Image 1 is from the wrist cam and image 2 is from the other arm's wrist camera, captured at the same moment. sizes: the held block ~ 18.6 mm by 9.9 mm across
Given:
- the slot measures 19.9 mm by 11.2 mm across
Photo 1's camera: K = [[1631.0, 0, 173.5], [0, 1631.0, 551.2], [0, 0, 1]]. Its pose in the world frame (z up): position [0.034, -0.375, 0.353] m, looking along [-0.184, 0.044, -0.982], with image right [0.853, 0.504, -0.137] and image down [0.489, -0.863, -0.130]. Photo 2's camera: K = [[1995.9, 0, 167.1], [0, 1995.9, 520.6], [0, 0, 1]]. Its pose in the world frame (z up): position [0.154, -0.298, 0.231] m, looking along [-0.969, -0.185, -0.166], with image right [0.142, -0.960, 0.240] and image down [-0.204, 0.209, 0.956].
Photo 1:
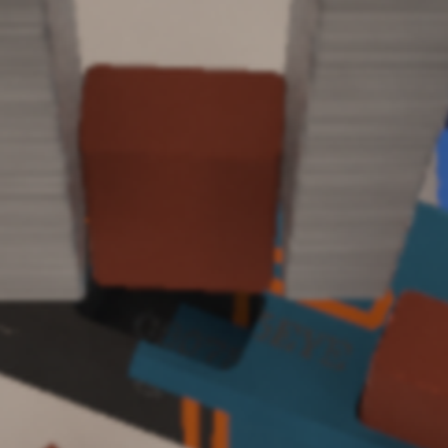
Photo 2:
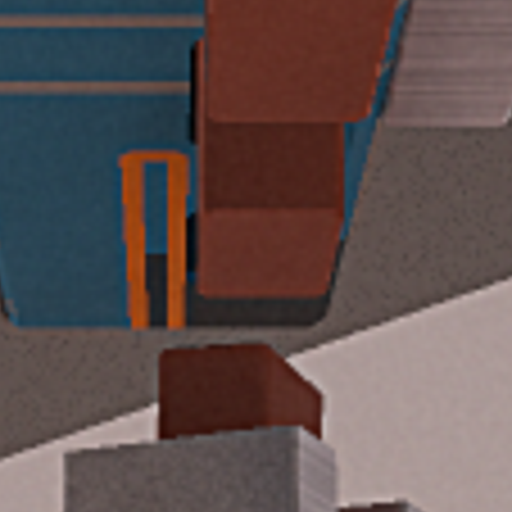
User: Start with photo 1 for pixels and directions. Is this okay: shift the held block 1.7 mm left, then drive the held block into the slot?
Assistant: Not yet. Turn the held block 20° clockwise, as seen from its rear end. Then make that move, and slide it straight in.

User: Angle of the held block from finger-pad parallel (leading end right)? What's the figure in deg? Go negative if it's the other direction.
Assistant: 0

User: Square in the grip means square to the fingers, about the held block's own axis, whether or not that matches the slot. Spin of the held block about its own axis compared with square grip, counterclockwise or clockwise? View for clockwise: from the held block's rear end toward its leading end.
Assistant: Clockwise

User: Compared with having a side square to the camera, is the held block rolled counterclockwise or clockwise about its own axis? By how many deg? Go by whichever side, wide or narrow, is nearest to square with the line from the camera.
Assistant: 4° clockwise
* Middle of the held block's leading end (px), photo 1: (184, 248)
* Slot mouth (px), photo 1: (170, 302)
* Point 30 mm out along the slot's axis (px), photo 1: (165, 147)
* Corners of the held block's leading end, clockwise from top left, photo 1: (99, 203), (276, 211), (272, 293), (91, 285)
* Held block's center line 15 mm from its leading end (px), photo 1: (183, 163)
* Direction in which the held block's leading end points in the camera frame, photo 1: [0.02, 0.37, 0.93]
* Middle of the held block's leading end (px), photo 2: (244, 372)
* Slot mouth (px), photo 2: (247, 249)
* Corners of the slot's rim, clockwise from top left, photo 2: (186, 209), (317, 209), (302, 284), (184, 284)
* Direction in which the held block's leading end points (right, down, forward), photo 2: [0.03, -0.98, 0.19]
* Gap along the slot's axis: 12.0 mm
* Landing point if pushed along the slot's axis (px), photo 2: (242, 242)
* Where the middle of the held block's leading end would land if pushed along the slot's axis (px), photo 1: (185, 303)

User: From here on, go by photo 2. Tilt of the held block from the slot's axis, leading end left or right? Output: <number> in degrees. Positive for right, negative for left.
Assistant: 2
